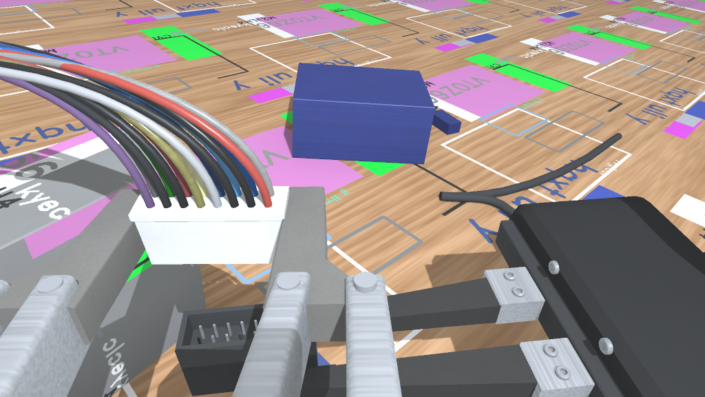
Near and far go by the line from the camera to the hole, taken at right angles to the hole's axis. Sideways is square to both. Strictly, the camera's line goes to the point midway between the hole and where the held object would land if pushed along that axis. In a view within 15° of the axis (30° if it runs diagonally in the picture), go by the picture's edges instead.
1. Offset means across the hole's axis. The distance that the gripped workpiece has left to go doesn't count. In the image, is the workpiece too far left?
Yes
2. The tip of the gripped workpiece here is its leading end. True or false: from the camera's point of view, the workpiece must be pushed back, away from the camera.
False
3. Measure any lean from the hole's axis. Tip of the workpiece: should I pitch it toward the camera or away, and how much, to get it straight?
Toward, 3°
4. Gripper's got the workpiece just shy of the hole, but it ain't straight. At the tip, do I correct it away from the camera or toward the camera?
Toward
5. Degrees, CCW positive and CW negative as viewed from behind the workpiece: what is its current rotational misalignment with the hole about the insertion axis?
-7°
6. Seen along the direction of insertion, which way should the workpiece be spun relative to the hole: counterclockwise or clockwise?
It should be spun counterclockwise.
